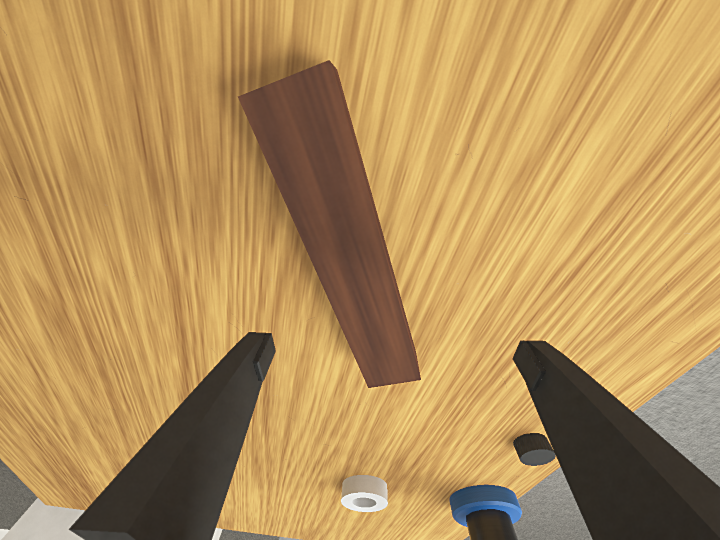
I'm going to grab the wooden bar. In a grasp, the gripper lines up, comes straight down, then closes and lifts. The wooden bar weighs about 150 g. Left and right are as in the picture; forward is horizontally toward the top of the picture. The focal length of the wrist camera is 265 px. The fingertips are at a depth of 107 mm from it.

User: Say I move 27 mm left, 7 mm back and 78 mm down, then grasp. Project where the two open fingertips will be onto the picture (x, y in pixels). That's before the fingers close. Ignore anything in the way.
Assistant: (273, 262) and (416, 265)

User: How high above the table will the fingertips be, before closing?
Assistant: 8 mm

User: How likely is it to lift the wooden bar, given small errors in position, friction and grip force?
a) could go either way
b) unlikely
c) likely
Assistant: c
